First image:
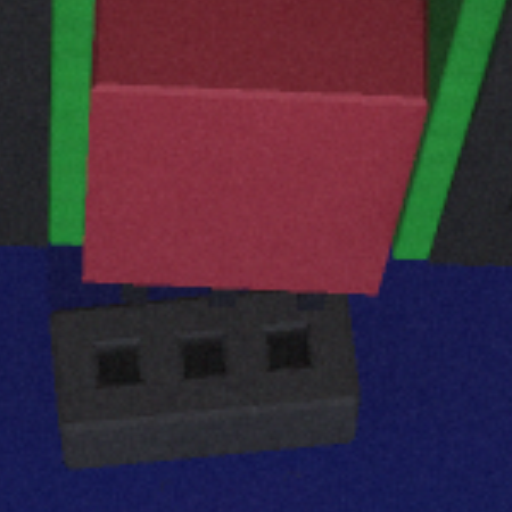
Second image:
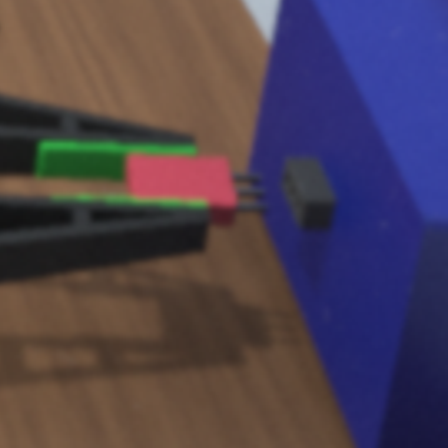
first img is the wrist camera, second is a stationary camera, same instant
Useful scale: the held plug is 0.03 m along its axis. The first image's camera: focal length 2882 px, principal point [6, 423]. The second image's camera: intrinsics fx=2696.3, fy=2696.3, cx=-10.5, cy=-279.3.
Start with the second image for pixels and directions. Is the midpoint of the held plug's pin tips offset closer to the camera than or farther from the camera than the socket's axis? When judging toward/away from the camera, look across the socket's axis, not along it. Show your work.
The second image: tip at [263, 193], socket at [292, 192]
The first image: tip at [222, 294], socket at [203, 354]
Let g be the gap along the axis, d the offset away from the second image's camera, and s the offset downward in the second image
s ≈ 0.4 mm
In the second image it looks 6.4 mm out along the axis: 0.96 g + 0.28 d = 6.4
In the first image it looks 1.1 mm across the axis (right is positive): 0.8 d - 0.6 s = 1.1
Solving: g = 6.2 mm, d = 1.7 mm
Final answer: farther
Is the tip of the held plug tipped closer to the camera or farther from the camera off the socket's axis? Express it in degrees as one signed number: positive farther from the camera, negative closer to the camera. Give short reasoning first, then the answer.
If it were straight, the held plug would be seen about 74° from end-on
It's seen about 78° from end-on
Its tail end leans 78 - 74 = 4° farther from the camera, so its tip points closer to the camera
Final answer: -4
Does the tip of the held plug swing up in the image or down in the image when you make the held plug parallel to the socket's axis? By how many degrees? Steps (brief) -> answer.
Tip at [263, 193]
20 mm back along its center line: [174, 190]
If it were straight, that would be at [175, 190]
The difference has a component of 0.0 px up in the image
At about 4.59 px/mm, that's 0.0 / 4.59 = 0.0 mm
Its tail end leans asin(0.0 / 20) = 0° that way
Final answer: 0°
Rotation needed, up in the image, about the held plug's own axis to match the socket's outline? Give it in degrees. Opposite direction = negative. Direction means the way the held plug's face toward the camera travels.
+7
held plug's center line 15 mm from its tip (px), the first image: [240, 178]
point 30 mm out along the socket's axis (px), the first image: [201, 143]
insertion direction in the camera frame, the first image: [0.07, 0.33, 0.94]
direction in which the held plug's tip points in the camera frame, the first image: [0.01, 0.37, 0.93]
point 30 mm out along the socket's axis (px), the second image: [160, 187]
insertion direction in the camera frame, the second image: [0.98, 0.07, 0.17]
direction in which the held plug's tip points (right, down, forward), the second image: [0.99, 0.05, 0.10]
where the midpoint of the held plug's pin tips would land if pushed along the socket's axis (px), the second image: [289, 194]
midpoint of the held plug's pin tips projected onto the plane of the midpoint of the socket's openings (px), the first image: [222, 333]
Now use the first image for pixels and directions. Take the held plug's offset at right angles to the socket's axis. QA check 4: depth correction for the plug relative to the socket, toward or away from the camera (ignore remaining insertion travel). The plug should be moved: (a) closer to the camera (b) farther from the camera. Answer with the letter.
a
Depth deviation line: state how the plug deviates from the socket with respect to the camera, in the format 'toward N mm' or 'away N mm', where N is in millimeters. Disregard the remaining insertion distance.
away 1.4 mm
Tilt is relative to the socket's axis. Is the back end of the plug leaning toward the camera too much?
No
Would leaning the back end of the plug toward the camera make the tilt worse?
No
